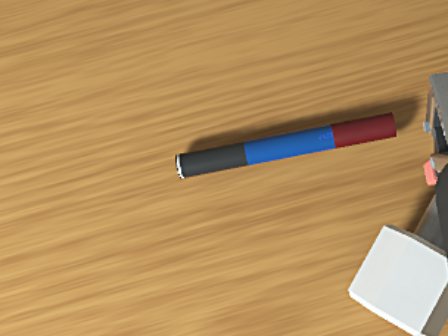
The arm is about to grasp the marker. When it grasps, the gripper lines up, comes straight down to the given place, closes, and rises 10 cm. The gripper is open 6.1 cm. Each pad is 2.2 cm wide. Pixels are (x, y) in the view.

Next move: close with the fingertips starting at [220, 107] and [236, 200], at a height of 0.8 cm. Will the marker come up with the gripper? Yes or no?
Yes
